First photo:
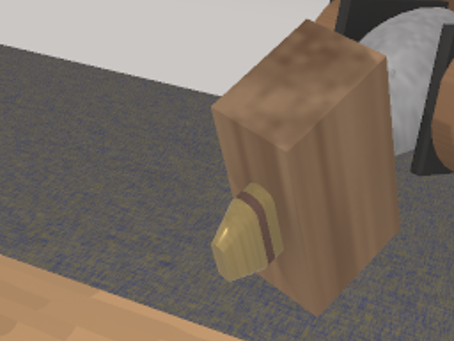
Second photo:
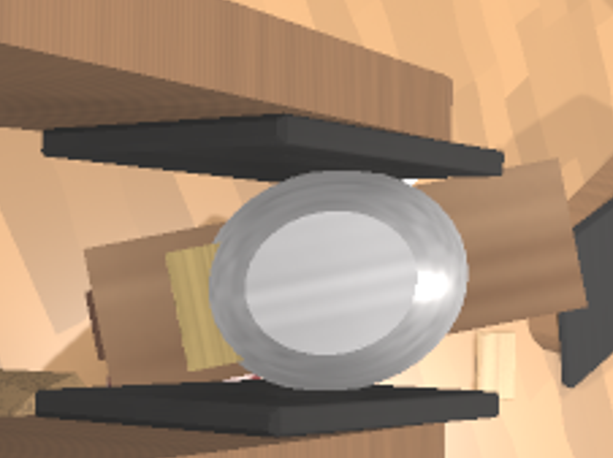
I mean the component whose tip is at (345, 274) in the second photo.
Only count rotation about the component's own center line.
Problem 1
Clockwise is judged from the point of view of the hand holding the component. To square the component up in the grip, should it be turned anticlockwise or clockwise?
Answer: Clockwise
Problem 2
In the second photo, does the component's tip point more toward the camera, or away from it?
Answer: Away
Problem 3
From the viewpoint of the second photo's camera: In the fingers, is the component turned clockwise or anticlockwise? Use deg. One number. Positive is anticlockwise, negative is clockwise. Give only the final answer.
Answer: 13
